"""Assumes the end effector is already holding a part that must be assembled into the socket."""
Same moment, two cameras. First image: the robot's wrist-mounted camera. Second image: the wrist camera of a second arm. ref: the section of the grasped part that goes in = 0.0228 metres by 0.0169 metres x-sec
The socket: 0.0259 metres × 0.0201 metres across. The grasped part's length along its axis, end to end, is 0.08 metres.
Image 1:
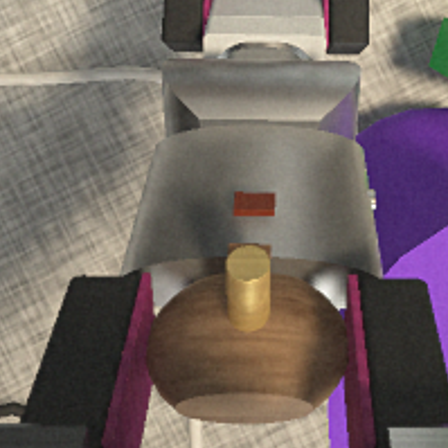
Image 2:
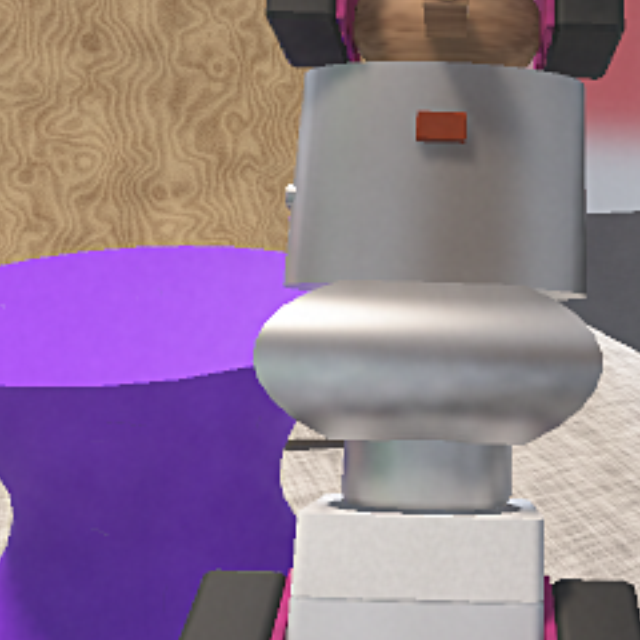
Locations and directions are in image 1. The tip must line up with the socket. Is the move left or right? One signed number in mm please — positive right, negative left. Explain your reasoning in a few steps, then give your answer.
Tip at (263, 75), socket at (264, 76)
Gap along the axis ≈ 0.4 mm
Pushed straight in, it lands at (263, 74)
Its miss has a component of 0.7 px left
Scale that way ≈ 4.02 px/mm
Offset = 0.7 / 4.02 = 0.2 mm
Final answer: 0.2

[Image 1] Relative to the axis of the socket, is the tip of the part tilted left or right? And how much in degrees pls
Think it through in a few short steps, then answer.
Tip at (263, 75)
50 mm back along its center line: (254, 233)
If it were straight, that would be at (254, 233)
The difference has a component of 0.0 px left
At about 5.62 px/mm, that's 0.0 / 5.62 = 0.0 mm
Its rear end leans asin(0.0 / 50) = 0° that way
Final answer: 0°

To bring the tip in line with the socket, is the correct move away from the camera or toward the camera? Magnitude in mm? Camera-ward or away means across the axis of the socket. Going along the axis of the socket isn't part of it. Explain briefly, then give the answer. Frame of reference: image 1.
Image 1: tip at (263, 75), socket at (264, 76)
Image 2: tip at (426, 502), socket at (425, 505)
Let g be the gap along the axis, d the offset away from image 1's camera, and s the offset to the right in image 1
s ≈ -0.2 mm
In image 1 it looks -0.3 mm out along the axis: 0.56 g + 0.83 d = -0.3
In image 2 it looks 0.4 mm out along the axis: 0.99 g + 0.1 d + 0.01 s = 0.4
Solving: g = 0.5 mm, d = -0.7 mm
Final answer: away, 0.7 mm

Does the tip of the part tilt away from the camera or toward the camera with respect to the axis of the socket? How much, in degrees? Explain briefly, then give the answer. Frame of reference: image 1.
If it were straight, the part would be seen about 34° from end-on
It's seen about 34° from end-on
Its rear end leans 34 - 34 = 0°
Final answer: 0°
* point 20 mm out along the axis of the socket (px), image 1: (261, 127)
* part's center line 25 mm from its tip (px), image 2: (434, 313)
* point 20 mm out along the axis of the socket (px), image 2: (431, 352)
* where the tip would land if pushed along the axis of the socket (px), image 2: (425, 505)

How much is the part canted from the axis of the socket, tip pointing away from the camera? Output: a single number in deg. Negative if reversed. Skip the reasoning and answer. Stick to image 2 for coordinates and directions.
0
